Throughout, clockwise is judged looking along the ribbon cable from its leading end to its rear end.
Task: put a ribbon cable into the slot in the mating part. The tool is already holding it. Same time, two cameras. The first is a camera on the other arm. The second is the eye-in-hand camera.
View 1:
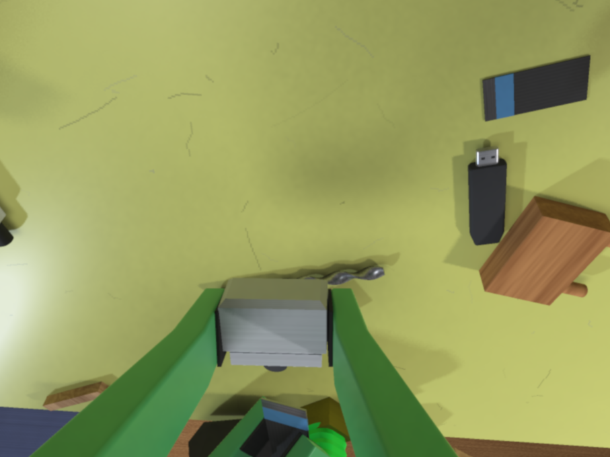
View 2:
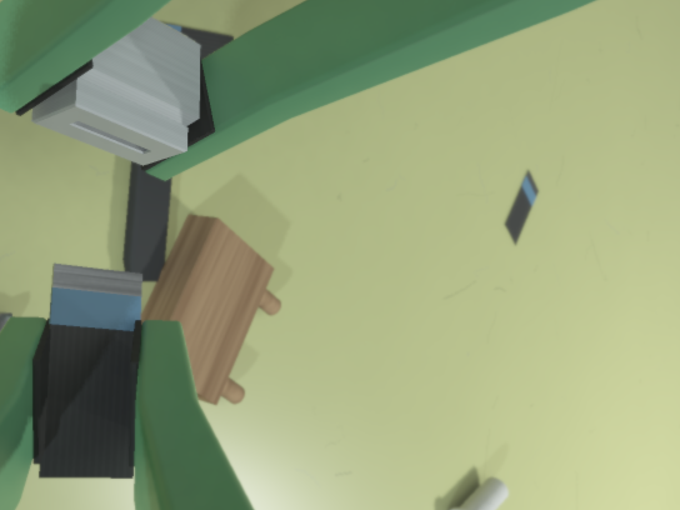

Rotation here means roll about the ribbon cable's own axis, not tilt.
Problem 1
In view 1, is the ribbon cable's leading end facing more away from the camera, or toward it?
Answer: toward

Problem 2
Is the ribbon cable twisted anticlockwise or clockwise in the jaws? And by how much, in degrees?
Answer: 28° anticlockwise
